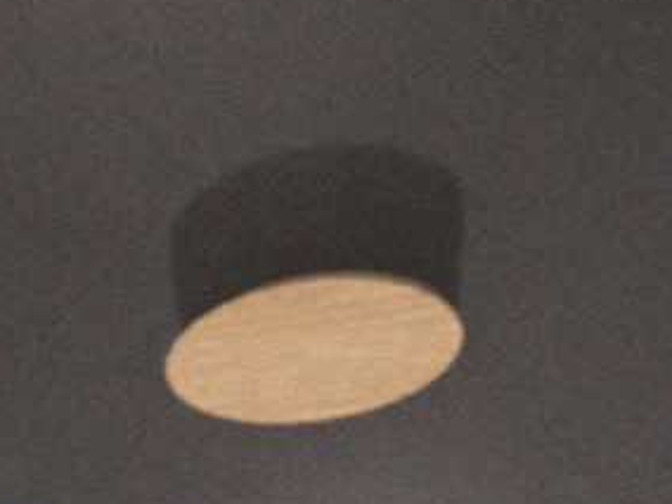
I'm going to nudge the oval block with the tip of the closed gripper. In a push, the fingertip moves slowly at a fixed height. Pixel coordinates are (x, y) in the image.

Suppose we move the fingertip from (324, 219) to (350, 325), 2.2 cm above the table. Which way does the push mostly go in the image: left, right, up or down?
down

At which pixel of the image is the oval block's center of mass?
(312, 345)

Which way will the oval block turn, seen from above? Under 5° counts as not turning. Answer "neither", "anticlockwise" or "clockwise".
clockwise
